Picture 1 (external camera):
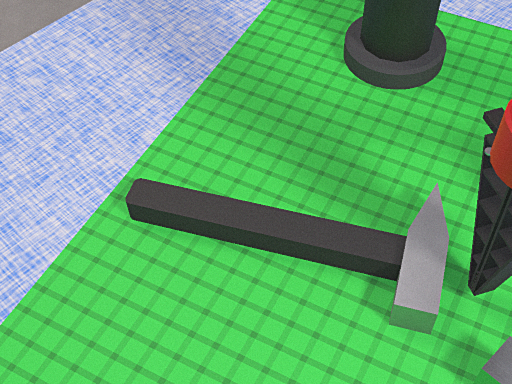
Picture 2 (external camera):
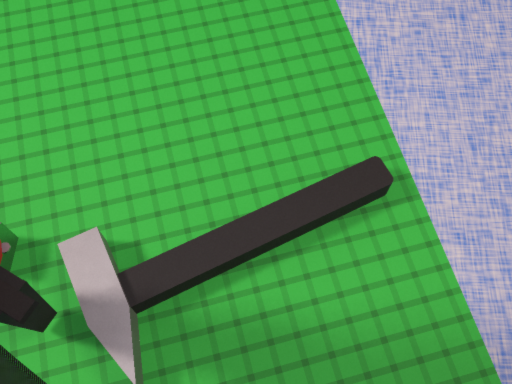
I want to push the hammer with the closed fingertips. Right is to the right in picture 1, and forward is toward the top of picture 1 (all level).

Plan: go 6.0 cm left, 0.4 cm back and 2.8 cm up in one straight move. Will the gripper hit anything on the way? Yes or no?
Yes
